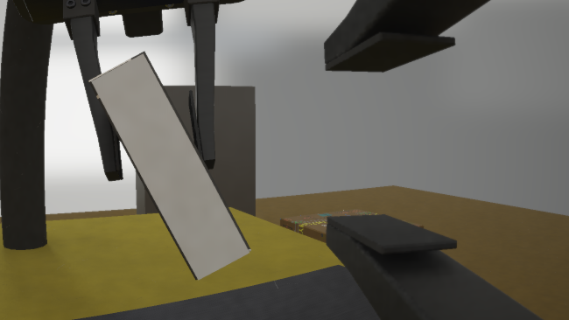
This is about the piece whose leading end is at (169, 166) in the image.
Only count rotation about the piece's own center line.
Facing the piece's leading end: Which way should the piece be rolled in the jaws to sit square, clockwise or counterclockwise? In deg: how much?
21° clockwise
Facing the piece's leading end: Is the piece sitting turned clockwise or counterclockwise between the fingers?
Counterclockwise
